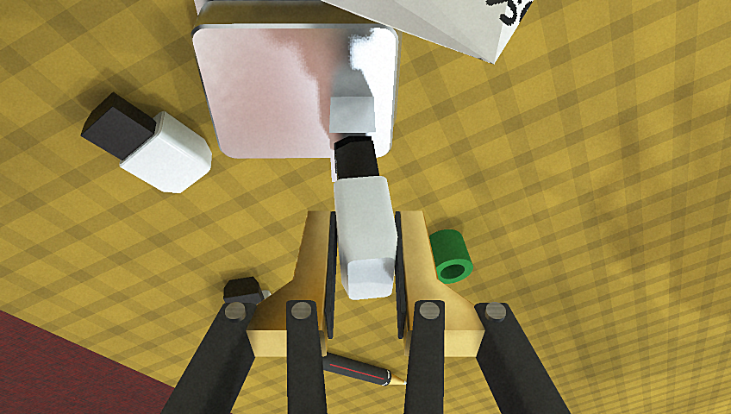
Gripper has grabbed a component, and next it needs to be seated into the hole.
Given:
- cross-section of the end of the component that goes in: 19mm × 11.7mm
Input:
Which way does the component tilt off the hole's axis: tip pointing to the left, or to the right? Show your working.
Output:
Tip at (354, 163)
30 mm back along its center line: (365, 239)
If it were straight, that would be at (355, 236)
The difference has a component of 10.1 px to the right
At about 3.56 px/mm, that's 10.1 / 3.56 = 2.8 mm
Its tail end leans asin(2.8 / 30) = 5° that way, so its tip points to the left
Final answer: Left
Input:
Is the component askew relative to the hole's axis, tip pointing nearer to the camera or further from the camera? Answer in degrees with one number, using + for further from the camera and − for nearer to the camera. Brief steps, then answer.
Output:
If it were straight, the component would be seen about 43° from end-on
It's seen about 46° from end-on
Its tail end leans 46 - 43 = 3° further from the camera, so its tip points nearer to the camera
Final answer: -3
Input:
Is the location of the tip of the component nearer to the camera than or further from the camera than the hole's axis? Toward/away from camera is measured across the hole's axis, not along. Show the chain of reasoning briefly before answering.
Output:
Tip at (354, 163), hole at (352, 158)
Gap along the axis ≈ 8.5 mm
Pushed straight in, it lands at (354, 145)
Its miss has a component of 12.8 px nearer to the camera
Scale that way ≈ 2.25 px/mm
Offset = 12.8 / 2.25 = 5.7 mm
Final answer: Nearer
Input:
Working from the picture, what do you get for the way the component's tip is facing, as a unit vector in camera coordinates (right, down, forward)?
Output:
[-0.11, -0.77, 0.63]
